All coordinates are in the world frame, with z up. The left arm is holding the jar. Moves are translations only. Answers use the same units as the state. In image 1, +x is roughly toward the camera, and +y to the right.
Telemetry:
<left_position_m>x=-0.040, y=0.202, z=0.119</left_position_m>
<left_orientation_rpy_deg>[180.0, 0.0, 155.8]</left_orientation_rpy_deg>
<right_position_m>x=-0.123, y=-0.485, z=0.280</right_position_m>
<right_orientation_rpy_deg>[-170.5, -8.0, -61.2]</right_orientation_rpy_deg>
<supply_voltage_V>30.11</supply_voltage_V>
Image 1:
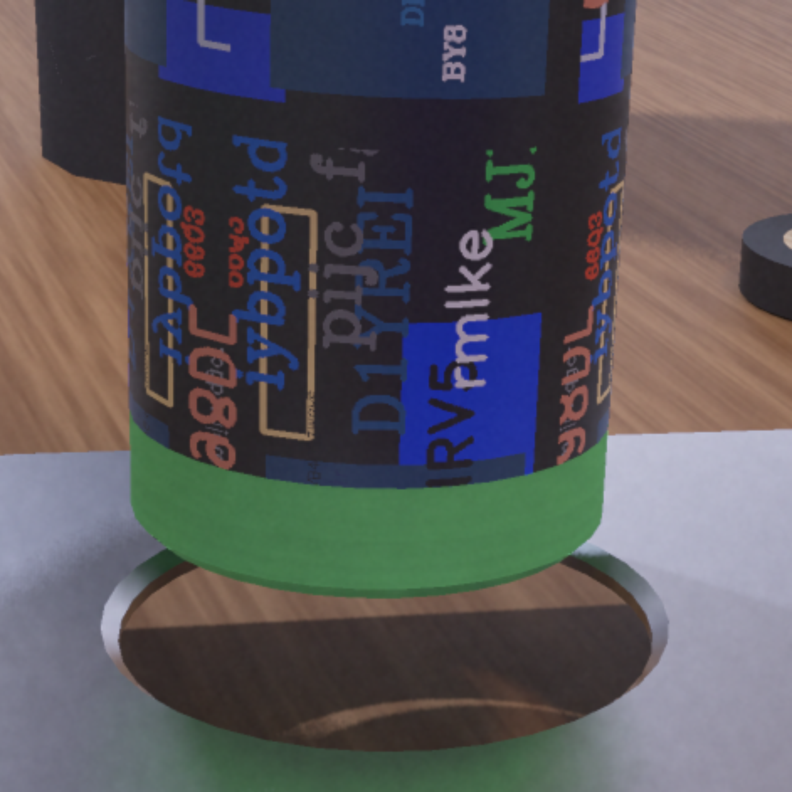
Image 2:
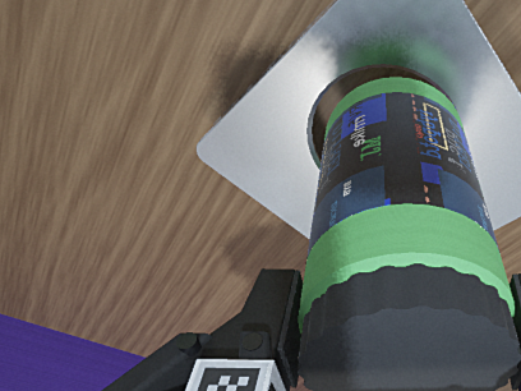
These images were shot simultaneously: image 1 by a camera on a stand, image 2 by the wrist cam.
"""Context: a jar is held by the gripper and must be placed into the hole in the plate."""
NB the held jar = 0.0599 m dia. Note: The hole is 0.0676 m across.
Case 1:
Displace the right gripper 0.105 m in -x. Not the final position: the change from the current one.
x=-0.105, y=0.000, z=0.000
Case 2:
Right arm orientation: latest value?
[-170.5, -8.0, -61.2]
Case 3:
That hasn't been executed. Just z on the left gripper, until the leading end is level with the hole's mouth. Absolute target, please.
x=-0.040, y=0.202, z=0.108
